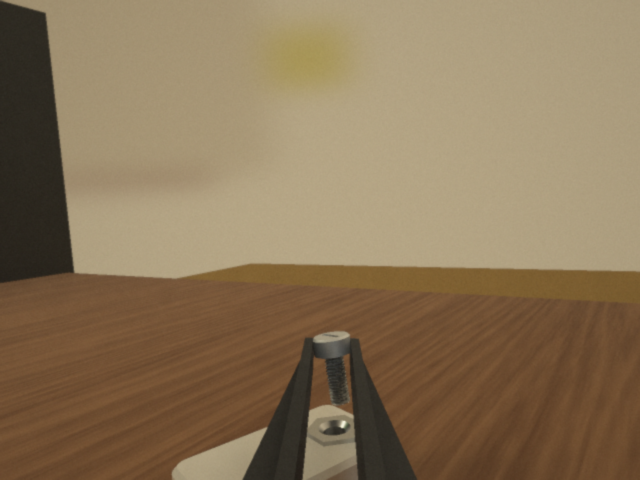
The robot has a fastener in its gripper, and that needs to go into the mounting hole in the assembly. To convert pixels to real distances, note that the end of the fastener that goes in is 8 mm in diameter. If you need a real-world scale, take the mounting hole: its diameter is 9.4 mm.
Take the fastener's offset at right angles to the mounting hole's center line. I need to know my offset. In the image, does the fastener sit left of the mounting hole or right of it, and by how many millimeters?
Right of it, 3.2 mm

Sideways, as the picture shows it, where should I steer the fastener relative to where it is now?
Further left

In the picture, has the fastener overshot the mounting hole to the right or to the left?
It has overshot to the right.

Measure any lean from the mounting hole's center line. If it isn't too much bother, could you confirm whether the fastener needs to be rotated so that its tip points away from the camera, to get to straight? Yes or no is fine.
Yes

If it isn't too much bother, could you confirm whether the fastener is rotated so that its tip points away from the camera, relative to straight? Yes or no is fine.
No

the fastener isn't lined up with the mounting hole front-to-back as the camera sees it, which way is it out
forward, toward the camera

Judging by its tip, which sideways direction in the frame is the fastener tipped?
Right

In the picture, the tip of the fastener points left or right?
right
